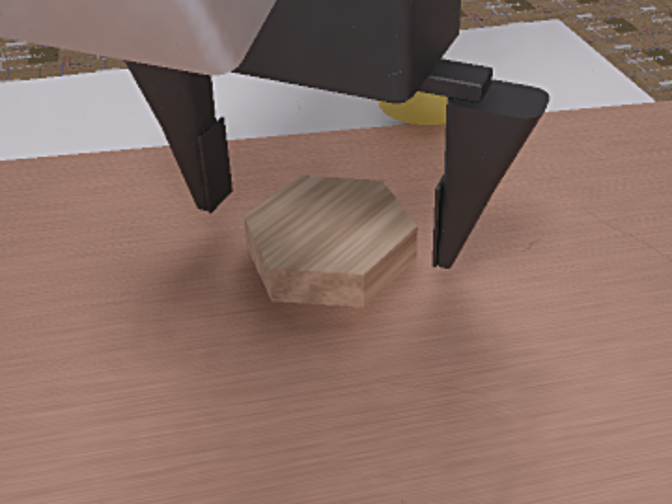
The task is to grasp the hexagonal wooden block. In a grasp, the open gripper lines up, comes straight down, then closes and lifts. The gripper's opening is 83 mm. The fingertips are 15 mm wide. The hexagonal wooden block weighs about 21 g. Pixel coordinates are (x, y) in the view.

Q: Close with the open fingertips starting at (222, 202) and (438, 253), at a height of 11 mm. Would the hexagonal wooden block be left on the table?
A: No
